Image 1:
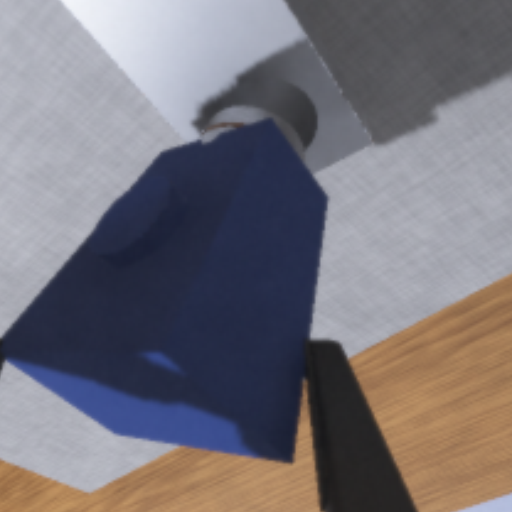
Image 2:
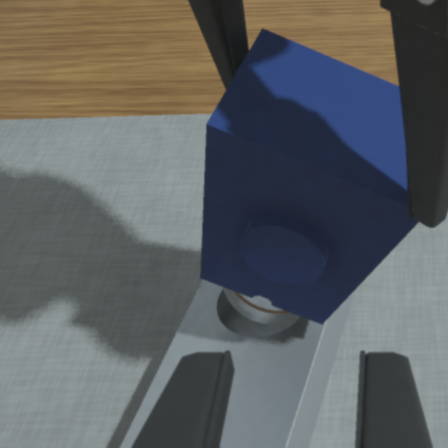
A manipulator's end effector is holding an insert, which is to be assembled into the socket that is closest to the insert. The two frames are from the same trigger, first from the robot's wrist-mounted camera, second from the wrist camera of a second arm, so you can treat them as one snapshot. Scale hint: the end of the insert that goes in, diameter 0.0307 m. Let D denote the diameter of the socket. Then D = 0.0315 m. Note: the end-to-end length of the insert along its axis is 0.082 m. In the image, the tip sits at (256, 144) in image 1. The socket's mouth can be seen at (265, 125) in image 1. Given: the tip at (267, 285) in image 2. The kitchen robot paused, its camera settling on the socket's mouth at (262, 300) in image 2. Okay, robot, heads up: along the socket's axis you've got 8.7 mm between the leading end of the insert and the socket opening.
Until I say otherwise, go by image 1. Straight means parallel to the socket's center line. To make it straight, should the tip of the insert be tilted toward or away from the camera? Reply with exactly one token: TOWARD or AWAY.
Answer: AWAY
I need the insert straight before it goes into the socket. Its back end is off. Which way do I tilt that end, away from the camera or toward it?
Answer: Toward the camera.
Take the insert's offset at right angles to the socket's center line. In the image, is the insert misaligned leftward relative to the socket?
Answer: Yes
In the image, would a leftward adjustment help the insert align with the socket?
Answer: No
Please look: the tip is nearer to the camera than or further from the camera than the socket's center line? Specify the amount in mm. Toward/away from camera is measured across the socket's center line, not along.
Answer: Further, 0.9 mm
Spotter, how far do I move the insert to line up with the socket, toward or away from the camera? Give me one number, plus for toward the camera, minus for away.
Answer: +0.9 mm
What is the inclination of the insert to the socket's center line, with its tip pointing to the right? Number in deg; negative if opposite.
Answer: +21.0
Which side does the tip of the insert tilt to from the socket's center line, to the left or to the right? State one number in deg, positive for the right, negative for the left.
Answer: +21.0
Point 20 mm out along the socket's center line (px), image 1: (268, 163)
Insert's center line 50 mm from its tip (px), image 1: (190, 282)
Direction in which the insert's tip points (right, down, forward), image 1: [0.34, -0.75, 0.57]
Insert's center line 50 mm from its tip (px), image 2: (307, 191)
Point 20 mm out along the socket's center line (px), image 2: (253, 259)
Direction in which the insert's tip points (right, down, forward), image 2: [-0.35, 0.63, 0.69]
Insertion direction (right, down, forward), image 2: [0.03, 0.75, 0.66]
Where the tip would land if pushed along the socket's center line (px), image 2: (271, 302)
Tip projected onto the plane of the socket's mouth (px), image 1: (255, 128)
